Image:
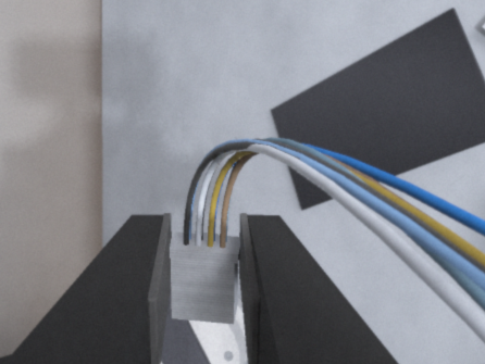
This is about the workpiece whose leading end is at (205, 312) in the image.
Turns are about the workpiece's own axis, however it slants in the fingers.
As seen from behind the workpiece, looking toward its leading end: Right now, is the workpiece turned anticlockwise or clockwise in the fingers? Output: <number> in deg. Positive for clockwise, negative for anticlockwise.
+9.0
